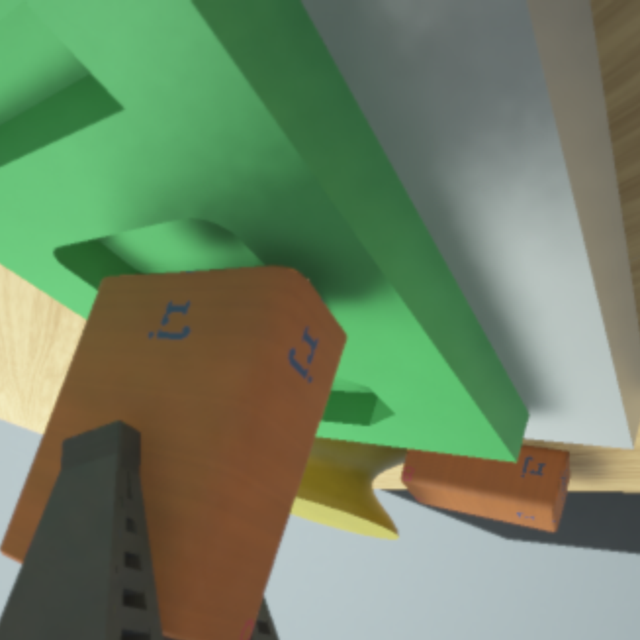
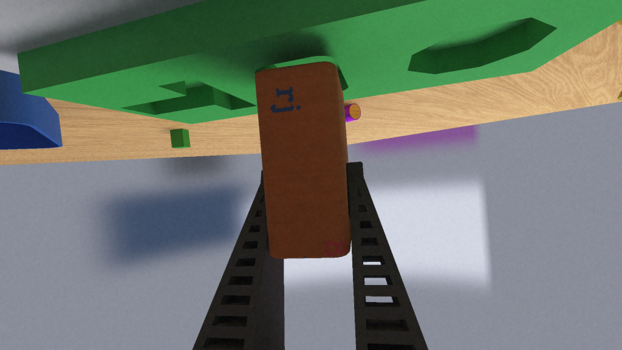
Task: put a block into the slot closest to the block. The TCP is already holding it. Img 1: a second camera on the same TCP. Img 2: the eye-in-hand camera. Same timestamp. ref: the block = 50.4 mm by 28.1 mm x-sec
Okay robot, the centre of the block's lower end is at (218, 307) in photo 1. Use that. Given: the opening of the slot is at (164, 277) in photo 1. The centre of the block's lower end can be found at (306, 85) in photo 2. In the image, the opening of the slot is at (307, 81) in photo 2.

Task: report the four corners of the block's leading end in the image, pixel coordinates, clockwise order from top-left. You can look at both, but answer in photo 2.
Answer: (252, 71), (332, 59), (342, 95), (289, 102)
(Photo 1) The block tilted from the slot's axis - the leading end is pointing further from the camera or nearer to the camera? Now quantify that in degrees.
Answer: further, 1°
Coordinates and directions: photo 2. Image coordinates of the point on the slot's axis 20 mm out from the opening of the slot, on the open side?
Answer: (312, 124)
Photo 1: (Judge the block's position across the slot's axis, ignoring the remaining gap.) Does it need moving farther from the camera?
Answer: Yes.
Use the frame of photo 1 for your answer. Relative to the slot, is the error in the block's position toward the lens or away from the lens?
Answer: Toward the lens
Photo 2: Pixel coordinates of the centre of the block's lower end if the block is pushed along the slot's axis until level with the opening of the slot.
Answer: (304, 69)
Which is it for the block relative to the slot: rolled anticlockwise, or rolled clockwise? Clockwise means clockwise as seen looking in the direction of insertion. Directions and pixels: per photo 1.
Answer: clockwise
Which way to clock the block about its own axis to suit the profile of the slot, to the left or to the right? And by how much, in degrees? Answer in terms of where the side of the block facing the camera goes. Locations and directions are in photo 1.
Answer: left, 4°
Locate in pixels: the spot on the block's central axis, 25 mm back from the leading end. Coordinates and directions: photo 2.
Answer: (310, 146)
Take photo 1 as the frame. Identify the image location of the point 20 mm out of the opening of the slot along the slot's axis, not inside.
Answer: (135, 358)
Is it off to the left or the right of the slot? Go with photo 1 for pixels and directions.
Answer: right
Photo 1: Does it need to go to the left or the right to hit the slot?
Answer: left
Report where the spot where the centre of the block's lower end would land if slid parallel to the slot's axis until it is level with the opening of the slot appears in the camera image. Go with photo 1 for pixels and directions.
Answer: (227, 277)
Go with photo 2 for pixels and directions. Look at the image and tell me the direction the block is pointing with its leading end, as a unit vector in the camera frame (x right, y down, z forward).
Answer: [-0.08, -1.00, -0.04]
